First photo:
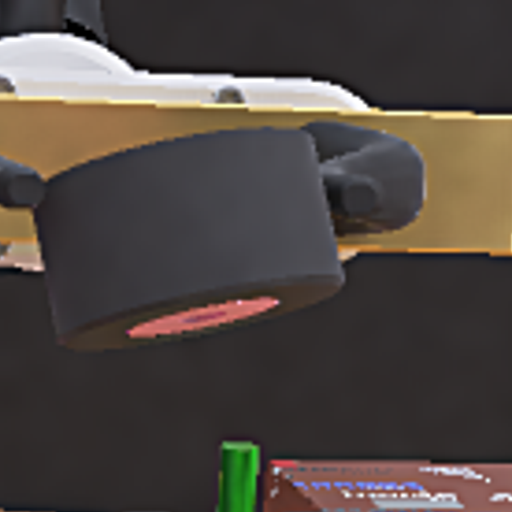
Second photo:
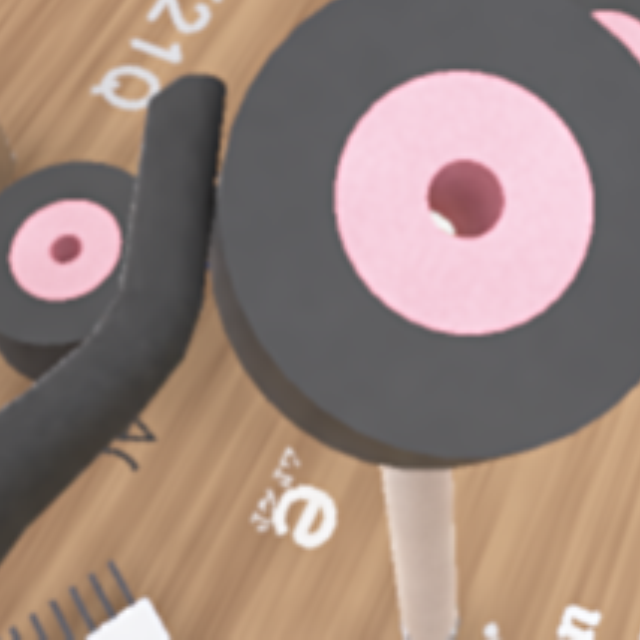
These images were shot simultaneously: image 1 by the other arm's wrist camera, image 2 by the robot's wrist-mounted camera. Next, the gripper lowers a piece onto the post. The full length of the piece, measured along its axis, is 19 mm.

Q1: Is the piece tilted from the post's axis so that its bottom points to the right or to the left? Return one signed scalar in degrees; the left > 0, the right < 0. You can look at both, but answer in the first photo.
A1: -15
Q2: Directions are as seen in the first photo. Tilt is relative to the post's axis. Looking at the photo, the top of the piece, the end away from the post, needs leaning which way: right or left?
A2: right
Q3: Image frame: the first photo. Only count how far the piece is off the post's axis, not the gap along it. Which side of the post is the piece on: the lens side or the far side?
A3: the far side
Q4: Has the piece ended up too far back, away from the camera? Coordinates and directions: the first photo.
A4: Yes
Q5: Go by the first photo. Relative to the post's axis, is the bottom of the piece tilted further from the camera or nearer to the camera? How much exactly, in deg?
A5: Nearer, 15°
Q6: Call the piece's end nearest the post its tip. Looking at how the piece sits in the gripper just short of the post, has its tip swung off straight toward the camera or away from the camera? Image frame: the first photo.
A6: Its tip has swung 15° toward the camera.
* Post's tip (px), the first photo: [239, 446]
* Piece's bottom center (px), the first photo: [203, 317]
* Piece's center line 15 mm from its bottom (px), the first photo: [177, 199]
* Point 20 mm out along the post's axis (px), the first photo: [249, 278]
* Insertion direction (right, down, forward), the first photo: [-0.06, 0.99, 0.13]
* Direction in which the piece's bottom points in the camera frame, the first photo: [0.21, 0.97, -0.12]
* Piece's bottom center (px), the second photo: [422, 245]
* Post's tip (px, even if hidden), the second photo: [396, 219]
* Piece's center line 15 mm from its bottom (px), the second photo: [456, 209]
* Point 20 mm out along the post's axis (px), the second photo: [387, 103]
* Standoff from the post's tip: 14 mm
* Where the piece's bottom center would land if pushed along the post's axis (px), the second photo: [427, 318]
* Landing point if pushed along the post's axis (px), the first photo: [196, 429]
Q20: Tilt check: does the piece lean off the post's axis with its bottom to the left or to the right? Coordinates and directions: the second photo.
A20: Left
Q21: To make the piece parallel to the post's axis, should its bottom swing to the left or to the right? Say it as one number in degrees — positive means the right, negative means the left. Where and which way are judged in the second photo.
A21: 10
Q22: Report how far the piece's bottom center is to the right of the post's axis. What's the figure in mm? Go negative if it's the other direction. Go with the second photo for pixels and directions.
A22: 2
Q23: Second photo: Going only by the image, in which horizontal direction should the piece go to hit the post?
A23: Leftward
